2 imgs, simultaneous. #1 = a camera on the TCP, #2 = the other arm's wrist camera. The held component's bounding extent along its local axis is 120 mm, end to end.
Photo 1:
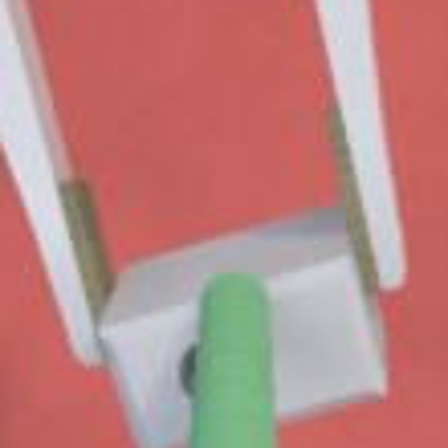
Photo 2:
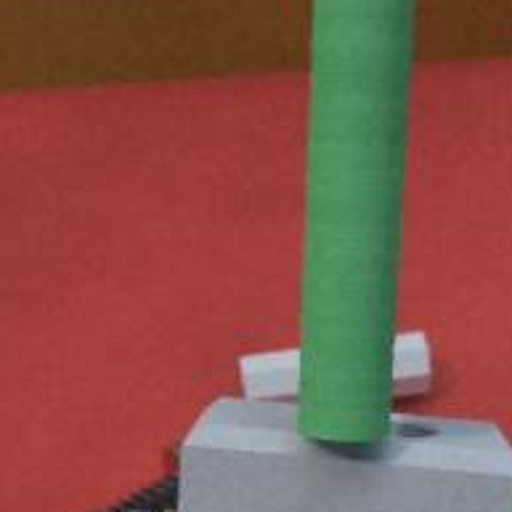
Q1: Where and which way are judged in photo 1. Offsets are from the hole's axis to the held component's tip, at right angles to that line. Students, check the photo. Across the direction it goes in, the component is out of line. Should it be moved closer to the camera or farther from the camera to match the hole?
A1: Farther
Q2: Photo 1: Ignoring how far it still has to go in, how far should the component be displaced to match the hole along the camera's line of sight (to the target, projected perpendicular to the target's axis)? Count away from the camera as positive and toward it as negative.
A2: +8 mm
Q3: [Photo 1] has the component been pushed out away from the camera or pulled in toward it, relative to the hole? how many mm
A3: pulled in toward the camera, 8 mm
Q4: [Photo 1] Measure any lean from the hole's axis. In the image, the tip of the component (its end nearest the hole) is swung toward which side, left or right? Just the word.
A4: left
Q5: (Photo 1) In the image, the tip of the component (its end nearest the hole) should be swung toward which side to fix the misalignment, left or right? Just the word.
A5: right
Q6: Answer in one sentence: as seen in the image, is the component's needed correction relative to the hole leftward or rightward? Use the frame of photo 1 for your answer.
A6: Its needed correction is leftward.
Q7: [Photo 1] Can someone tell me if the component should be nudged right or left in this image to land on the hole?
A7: It should be nudged left.
